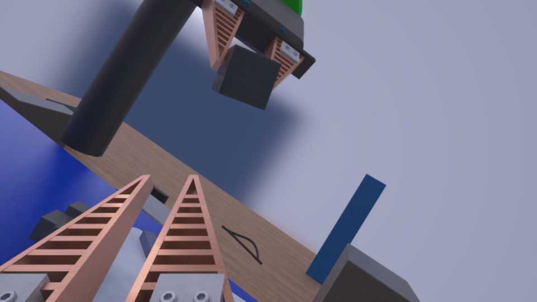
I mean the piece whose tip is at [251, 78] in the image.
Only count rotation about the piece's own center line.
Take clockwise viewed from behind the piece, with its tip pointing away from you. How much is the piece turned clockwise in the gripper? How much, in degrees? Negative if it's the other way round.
+12

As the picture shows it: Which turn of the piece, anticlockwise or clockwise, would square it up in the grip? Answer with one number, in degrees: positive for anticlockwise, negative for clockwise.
-12

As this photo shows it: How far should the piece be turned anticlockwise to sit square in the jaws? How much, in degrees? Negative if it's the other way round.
-12
